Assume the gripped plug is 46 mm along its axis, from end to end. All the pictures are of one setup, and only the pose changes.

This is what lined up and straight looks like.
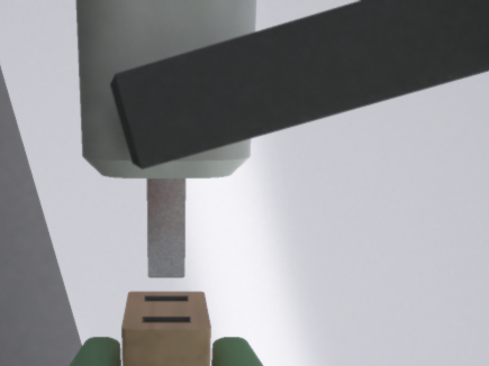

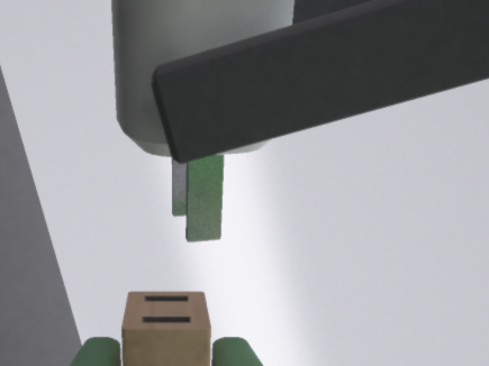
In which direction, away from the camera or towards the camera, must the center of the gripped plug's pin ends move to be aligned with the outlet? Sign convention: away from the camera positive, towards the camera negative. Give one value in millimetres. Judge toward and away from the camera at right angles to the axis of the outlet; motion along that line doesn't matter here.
-10.6
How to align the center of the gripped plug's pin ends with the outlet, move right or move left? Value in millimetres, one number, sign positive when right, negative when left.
-5.3
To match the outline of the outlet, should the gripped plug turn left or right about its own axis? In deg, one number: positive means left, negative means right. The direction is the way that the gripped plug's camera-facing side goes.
11
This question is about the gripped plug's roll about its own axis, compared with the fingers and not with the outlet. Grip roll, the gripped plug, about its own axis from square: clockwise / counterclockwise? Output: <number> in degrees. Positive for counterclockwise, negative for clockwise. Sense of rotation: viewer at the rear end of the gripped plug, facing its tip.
11
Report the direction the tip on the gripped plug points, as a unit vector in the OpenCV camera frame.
[0.01, 0.85, 0.53]
